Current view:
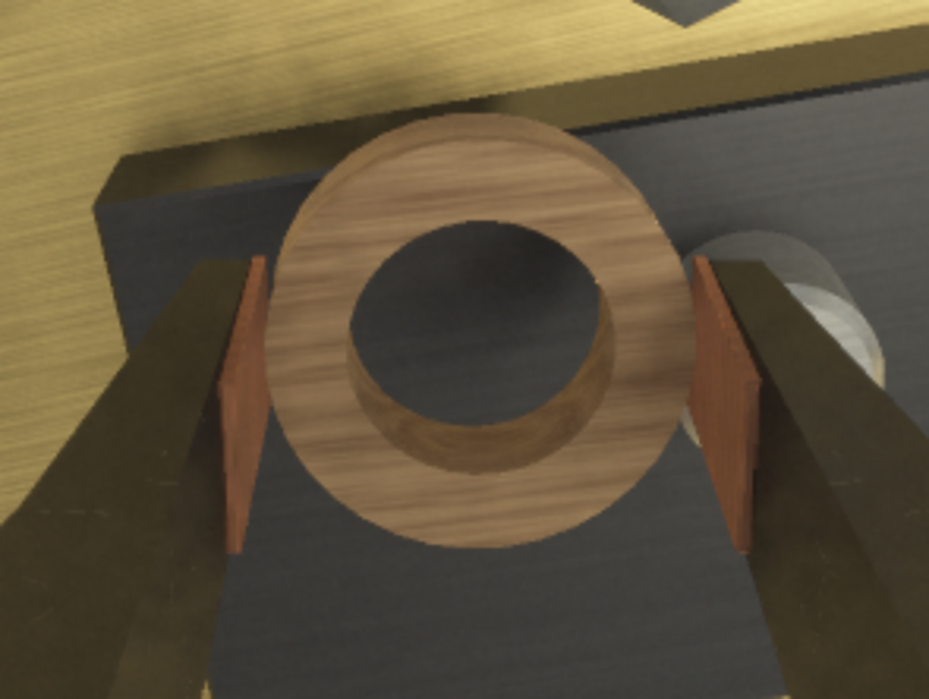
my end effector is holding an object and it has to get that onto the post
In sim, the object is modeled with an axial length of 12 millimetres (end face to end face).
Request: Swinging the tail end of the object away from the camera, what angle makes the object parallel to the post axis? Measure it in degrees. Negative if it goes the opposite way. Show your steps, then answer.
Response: If it were straight, the object would be seen about 24° from end-on
It's seen about 21° from end-on
Its tail end leans 24 - 21 = 3° toward the camera, so its leading end points away from the camera
Final answer: +3

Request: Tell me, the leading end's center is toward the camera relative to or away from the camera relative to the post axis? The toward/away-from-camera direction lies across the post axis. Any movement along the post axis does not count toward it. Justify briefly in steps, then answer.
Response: Leading end at (474, 308), post at (781, 387)
Gap along the axis ≈ 3.4 mm
Pushed straight on, it lands at (473, 296)
Its miss has a component of 167.8 px toward the camera
Scale that way ≈ 8.0 px/mm
Offset = 167.8 / 8.0 = 21.0 mm
Final answer: toward

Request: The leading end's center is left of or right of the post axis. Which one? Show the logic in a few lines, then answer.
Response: Leading end at (474, 308), post at (781, 387)
Gap along the axis ≈ 3.4 mm
Pushed straight on, it lands at (473, 296)
Its miss has a component of 271.7 px left
Scale that way ≈ 8.76 px/mm
Offset = 271.7 / 8.76 = 31.0 mm
Final answer: left

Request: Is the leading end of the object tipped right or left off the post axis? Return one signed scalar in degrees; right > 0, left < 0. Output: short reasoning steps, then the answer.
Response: Leading end at (474, 308)
10 mm back along its center line: (480, 342)
If it were straight, that would be at (476, 347)
The difference has a component of 4.7 px right
At about 9.45 px/mm, that's 4.7 / 9.45 = 0.5 mm
Its tail end leans asin(0.5 / 10) = 3° that way, so its leading end points left
Final answer: -3
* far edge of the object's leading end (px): (528, 486)
